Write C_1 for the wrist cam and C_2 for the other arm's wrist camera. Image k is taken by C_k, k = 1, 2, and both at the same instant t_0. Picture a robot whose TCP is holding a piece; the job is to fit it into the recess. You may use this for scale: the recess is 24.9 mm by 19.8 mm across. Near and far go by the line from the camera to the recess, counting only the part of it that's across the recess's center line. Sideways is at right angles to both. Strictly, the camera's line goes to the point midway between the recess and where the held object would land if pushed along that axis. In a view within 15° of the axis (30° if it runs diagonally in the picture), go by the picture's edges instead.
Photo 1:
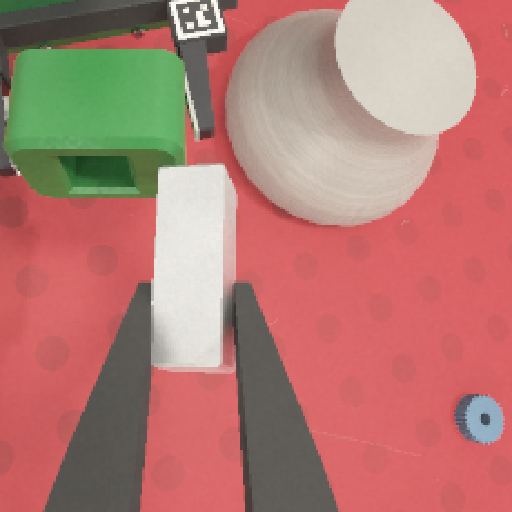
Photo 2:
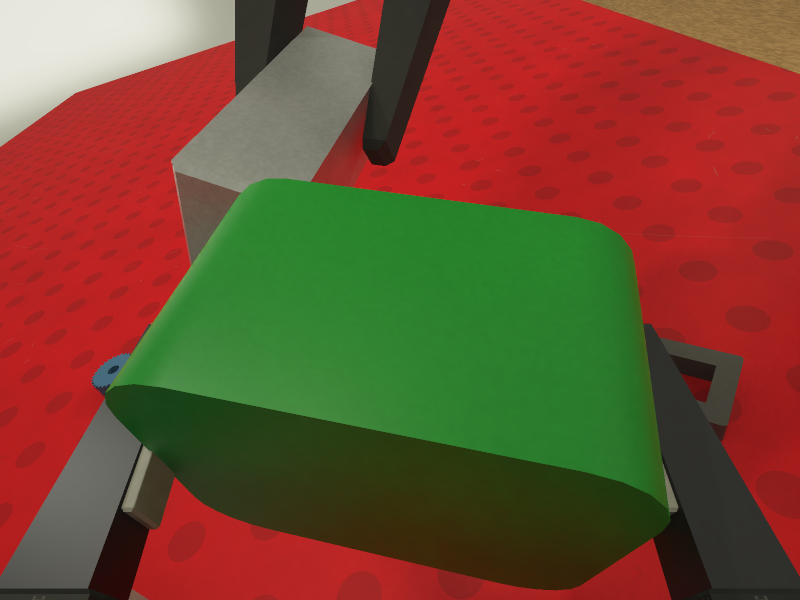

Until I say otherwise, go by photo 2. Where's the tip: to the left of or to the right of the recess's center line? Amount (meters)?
0.0299 m left
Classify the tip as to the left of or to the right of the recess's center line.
Left
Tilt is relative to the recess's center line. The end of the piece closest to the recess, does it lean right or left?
It leans left.
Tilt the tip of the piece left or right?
Right
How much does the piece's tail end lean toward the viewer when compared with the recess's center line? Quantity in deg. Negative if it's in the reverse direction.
-2
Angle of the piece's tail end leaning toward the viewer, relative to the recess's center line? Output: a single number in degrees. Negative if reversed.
-2
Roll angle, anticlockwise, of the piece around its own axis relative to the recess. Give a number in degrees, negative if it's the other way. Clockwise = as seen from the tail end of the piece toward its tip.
+12
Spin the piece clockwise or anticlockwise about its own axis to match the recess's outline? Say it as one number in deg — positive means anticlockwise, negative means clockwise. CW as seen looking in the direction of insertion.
-12
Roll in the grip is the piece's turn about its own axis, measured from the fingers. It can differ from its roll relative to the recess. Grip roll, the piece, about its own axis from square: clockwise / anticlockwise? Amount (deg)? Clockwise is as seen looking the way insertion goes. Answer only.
12° anticlockwise
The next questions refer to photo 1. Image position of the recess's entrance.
(97, 176)
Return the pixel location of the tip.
(199, 178)
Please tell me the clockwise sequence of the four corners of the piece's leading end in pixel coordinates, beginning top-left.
(163, 166), (221, 162), (233, 189), (181, 192)
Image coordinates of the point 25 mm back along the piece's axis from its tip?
(197, 261)
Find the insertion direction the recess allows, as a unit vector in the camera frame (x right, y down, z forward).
[0.00, -0.93, 0.36]
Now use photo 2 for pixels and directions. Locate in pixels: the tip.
(236, 245)
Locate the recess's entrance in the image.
(428, 301)
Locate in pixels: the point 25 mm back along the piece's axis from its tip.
(296, 159)
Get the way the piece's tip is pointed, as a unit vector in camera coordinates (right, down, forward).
[-0.23, 0.72, -0.65]
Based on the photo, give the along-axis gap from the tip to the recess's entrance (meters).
0.0021
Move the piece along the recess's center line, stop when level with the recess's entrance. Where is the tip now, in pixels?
(230, 254)
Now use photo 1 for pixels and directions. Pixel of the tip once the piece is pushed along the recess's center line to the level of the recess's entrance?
(199, 171)
